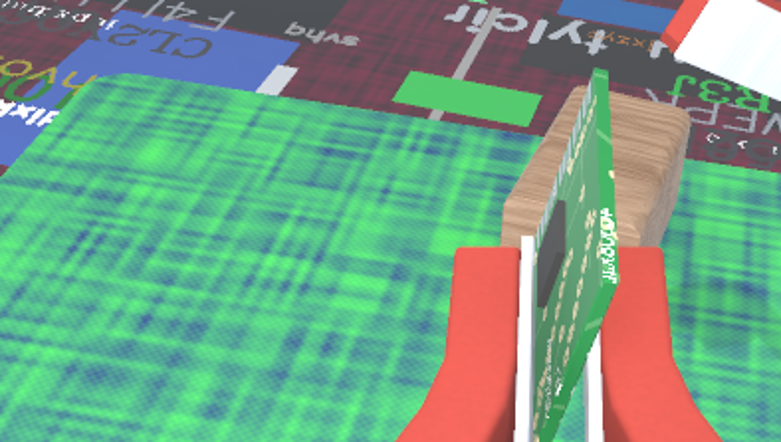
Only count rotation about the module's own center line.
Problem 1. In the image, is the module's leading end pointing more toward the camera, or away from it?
away
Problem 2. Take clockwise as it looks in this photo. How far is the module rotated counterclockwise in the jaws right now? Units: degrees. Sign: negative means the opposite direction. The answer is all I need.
-16
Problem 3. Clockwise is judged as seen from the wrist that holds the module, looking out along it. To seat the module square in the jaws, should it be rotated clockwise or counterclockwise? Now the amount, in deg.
16° counterclockwise
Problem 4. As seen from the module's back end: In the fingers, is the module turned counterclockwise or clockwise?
clockwise
